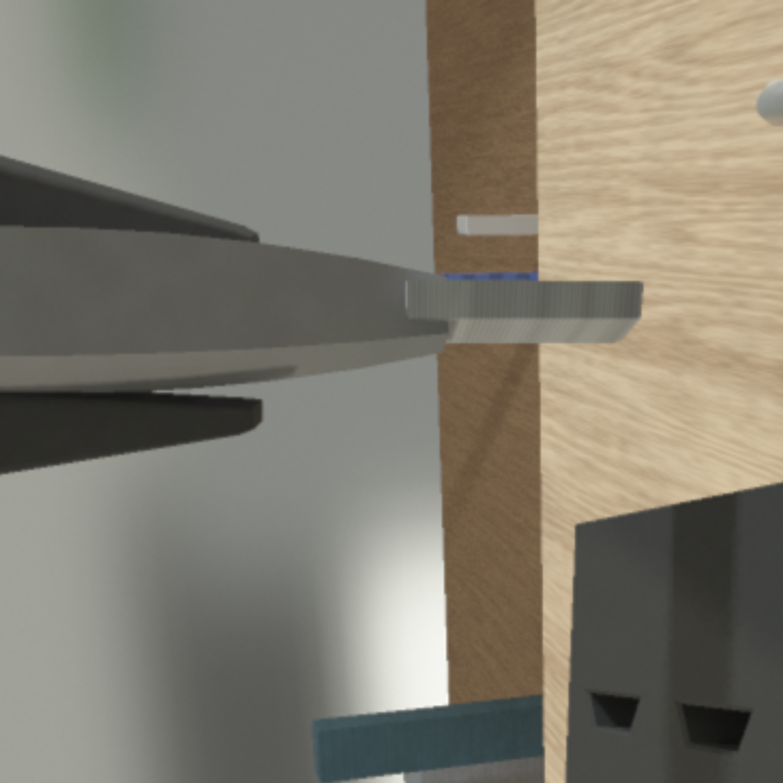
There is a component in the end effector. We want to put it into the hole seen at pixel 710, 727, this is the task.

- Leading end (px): (629, 315)
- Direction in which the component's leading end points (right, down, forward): [0.99, -0.03, 0.15]
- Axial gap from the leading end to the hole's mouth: 6.2 mm
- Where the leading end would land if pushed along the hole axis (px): (704, 324)
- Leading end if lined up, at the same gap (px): (633, 725)
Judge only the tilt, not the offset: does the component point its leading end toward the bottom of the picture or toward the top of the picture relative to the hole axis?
Up
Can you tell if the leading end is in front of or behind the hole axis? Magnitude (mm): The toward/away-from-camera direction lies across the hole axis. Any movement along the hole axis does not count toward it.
Behind, 7.1 mm
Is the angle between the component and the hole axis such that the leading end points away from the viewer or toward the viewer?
Toward
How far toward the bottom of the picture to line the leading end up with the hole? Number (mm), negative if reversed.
30.3
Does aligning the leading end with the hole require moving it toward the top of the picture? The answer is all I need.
No
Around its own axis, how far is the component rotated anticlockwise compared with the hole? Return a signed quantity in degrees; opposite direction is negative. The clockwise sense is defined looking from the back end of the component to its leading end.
1
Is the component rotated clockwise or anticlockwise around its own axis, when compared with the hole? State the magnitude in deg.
Anticlockwise, 1°
